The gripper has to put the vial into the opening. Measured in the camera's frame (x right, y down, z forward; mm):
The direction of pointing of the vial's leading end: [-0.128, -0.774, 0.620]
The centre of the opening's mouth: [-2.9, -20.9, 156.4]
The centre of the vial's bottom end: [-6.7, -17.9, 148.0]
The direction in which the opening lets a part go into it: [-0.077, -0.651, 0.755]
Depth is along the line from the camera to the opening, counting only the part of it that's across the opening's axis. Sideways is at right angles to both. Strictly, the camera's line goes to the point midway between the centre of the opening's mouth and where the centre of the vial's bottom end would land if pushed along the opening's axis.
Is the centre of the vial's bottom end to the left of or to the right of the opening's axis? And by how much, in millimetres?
4.3 mm left
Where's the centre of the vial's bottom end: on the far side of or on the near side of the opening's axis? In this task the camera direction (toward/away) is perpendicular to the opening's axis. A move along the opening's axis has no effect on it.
near side
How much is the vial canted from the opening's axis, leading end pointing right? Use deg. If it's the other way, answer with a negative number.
-2
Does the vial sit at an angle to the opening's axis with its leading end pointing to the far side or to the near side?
near side
